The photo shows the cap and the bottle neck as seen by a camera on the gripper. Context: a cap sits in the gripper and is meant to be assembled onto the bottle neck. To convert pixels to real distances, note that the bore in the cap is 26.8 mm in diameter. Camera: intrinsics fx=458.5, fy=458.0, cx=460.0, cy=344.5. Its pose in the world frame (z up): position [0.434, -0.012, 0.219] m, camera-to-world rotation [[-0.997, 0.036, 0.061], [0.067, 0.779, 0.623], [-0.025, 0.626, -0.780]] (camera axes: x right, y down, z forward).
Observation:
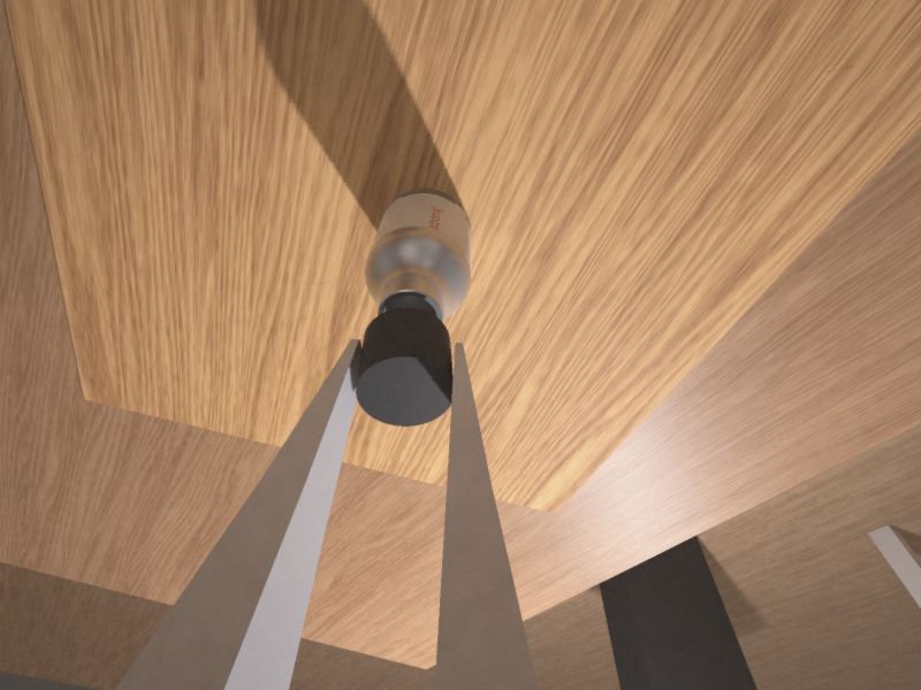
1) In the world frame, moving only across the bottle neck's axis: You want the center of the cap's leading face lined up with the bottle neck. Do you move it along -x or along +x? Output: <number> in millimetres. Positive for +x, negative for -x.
0

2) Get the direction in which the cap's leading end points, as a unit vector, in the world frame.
[0.10, -0.01, -1.00]

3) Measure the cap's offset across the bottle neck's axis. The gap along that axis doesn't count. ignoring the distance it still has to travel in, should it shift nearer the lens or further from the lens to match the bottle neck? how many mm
nearer the lens, 3 mm

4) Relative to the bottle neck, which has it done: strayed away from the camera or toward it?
away

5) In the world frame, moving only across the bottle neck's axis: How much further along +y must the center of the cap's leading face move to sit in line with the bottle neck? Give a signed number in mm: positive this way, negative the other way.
-3

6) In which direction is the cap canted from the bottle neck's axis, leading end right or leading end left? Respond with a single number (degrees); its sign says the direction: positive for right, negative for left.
-5

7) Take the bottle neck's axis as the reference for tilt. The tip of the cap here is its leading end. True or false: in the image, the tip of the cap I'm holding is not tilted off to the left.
False

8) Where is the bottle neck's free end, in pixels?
(410, 318)

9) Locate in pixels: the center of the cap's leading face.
(407, 342)

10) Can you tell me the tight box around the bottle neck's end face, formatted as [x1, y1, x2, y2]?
[378, 291, 442, 343]

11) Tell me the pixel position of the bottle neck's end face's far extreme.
(406, 342)

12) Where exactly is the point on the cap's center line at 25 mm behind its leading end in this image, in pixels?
(405, 390)

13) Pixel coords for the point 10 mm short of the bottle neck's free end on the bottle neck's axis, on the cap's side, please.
(407, 334)

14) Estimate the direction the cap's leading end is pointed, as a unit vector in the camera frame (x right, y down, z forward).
[-0.07, -0.63, 0.77]

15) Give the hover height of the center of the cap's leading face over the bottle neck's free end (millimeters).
11 mm

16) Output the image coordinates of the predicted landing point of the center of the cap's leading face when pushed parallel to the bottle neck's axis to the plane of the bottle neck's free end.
(410, 324)
